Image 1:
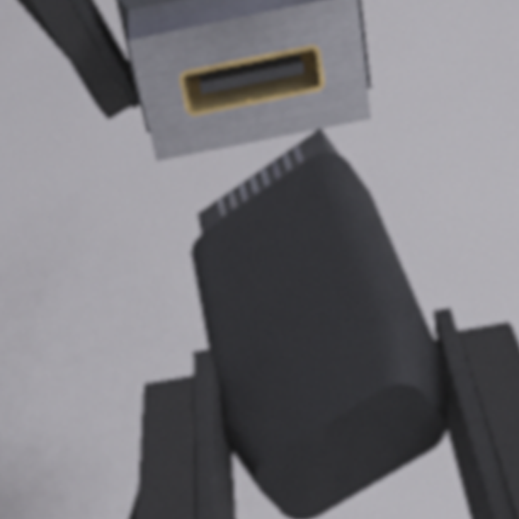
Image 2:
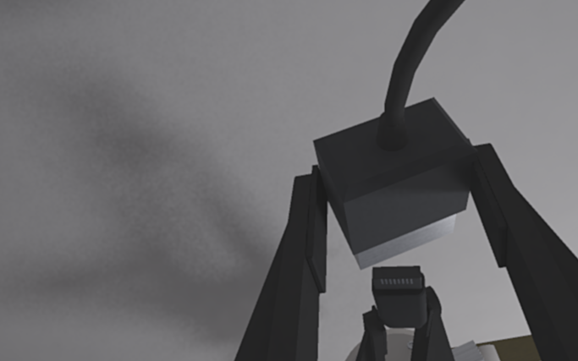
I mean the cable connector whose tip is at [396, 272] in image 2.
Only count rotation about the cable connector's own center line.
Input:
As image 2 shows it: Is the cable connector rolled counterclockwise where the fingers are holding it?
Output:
No
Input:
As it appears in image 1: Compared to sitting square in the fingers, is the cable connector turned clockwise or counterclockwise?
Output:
Counterclockwise
